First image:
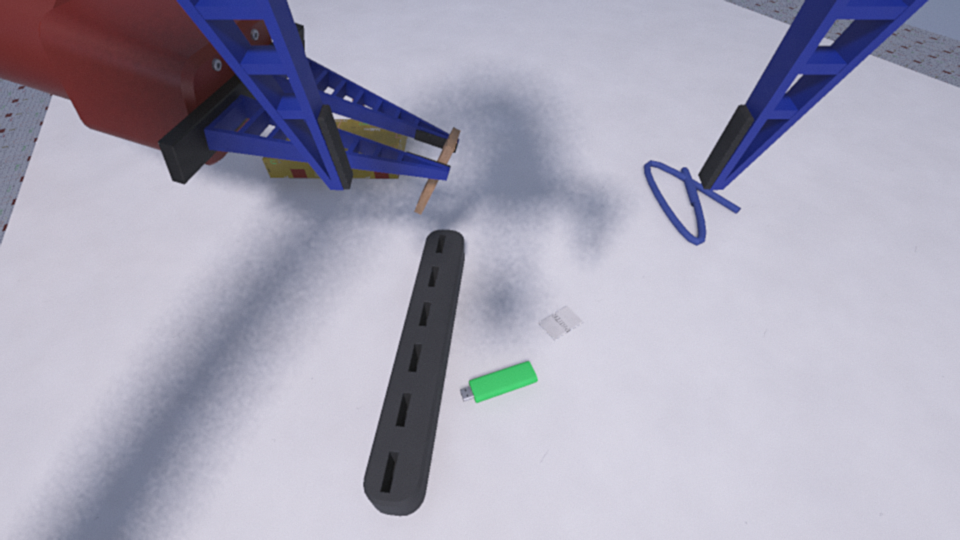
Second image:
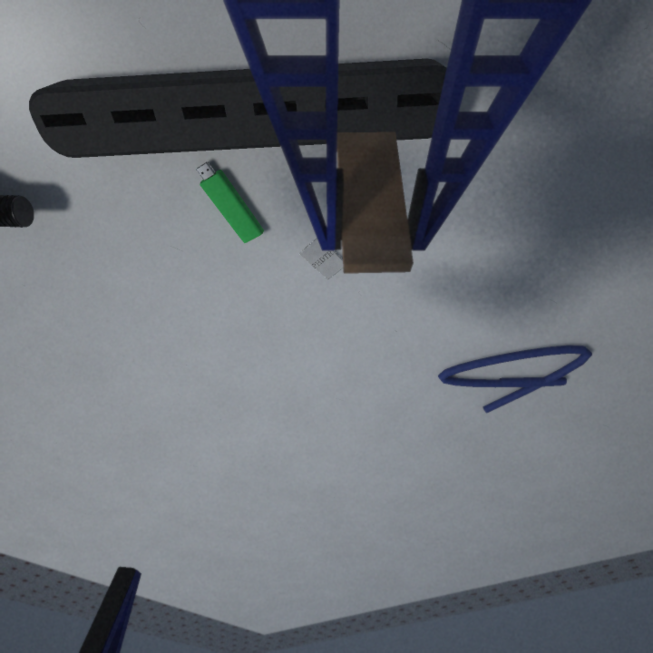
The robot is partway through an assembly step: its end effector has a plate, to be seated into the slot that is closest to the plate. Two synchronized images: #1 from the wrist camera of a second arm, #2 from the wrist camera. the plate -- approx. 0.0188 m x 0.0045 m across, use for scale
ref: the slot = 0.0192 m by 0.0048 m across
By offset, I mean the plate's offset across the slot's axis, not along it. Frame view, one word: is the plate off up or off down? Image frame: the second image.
up

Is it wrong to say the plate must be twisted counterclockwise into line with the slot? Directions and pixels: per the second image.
No

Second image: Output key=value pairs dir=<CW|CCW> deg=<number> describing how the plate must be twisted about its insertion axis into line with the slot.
dir=CCW deg=3

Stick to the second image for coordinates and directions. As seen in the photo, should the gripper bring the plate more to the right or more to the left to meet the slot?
It should bring it more to the left.

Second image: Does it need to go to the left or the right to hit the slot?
left

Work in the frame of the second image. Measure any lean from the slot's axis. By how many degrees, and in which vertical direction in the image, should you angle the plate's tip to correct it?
26° down

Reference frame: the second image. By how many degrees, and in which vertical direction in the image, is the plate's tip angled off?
26° up

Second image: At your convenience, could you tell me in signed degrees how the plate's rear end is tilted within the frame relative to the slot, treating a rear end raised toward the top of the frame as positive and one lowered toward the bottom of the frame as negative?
-26°
